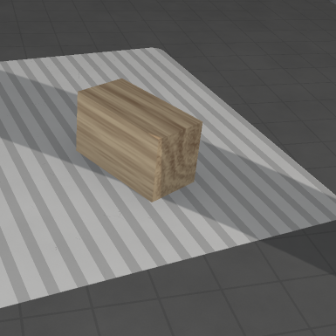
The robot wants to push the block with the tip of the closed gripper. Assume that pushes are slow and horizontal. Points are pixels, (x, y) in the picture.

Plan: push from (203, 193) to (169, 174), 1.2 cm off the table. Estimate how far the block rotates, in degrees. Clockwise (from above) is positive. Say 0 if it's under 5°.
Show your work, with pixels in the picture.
In the picture, it goes mostly left.
The center of mass is at (136, 136). Projected to the push's height, it's at (134, 153).
The push's line passes through the center of mass.
Pushing left, through the center of mass, slides it with almost no turn.
Answer: 0
